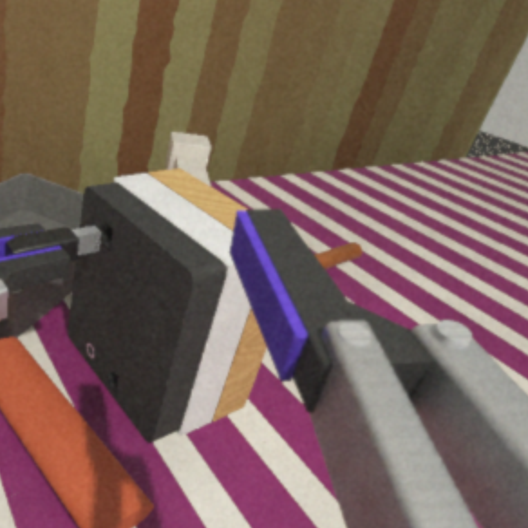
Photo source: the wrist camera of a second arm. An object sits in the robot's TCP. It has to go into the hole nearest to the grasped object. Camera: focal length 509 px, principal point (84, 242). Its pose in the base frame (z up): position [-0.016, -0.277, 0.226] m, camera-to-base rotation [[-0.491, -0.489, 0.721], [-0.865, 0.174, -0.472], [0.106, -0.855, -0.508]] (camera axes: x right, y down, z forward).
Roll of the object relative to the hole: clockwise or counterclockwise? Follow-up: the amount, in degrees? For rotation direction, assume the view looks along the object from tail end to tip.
Hard to tell from this view: somewhere between 23° clockwise and 15° counterclockwise. I'd look again from closer, or from another side.
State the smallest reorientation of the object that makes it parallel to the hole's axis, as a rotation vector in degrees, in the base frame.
[0, 0, 0]
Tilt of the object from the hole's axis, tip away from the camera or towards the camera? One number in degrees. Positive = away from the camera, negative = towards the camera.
0
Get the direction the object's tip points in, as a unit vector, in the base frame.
[0.00, -1.00, 0.00]
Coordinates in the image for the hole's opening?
(107, 236)
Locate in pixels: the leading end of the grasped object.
(97, 238)
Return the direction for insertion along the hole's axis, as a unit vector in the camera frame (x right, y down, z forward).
[0.86, -0.17, 0.47]
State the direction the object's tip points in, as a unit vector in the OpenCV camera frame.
[0.86, -0.17, 0.47]
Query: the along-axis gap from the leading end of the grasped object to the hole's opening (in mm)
6.2
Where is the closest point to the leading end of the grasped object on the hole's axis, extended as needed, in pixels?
(97, 238)
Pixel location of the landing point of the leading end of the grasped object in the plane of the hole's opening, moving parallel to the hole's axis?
(107, 236)
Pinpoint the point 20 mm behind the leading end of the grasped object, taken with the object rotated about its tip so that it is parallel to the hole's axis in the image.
(63, 244)
